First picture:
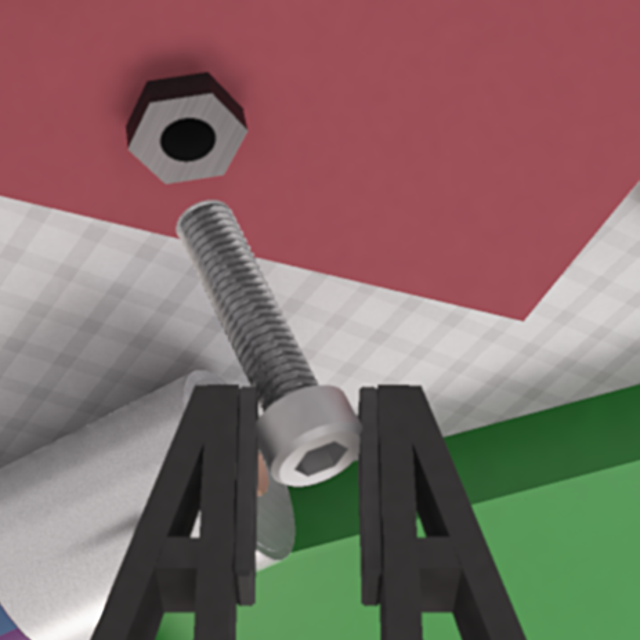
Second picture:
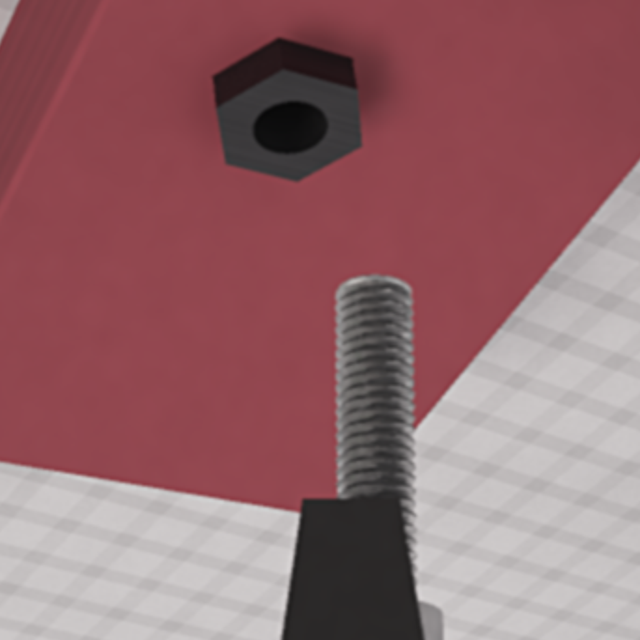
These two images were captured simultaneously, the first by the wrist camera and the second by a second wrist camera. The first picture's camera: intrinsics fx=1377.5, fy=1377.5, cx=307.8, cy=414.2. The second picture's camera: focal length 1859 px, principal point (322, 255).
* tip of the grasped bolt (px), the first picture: (202, 219)
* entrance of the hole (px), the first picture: (188, 140)
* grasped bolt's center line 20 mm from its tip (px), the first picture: (277, 371)
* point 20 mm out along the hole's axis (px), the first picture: (208, 266)
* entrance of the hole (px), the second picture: (290, 128)
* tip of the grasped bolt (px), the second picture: (374, 289)
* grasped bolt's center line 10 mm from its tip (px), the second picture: (375, 411)
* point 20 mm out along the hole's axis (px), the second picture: (315, 315)
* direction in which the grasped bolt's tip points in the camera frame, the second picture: [0.00, -0.90, 0.44]
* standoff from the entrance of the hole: 0.018 m
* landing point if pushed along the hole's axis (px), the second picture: (347, 122)
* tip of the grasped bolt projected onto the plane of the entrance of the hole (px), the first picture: (184, 106)
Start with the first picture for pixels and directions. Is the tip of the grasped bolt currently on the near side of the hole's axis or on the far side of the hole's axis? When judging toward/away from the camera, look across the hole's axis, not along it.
near side
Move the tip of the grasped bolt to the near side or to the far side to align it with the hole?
far side
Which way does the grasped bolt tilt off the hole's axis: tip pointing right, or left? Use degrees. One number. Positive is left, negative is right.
13
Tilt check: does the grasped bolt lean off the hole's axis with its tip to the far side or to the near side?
near side
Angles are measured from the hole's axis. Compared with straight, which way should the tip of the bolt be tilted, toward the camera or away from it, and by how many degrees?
Away from the camera, 7°
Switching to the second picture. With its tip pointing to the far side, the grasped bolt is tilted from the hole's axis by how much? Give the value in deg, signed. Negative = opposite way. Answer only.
-13
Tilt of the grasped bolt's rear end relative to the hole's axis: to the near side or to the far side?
far side
